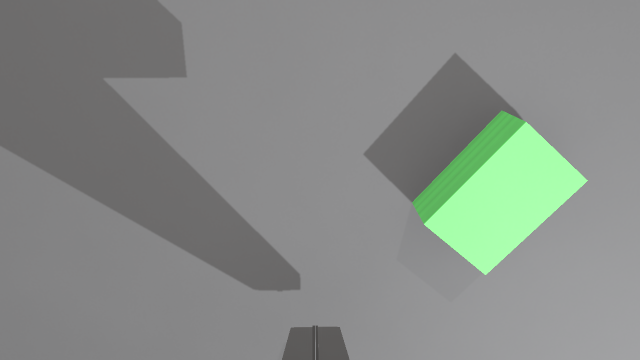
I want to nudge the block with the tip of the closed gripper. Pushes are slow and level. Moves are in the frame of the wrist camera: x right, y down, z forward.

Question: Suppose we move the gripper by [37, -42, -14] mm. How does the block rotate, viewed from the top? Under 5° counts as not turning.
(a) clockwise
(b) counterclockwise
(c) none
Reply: a
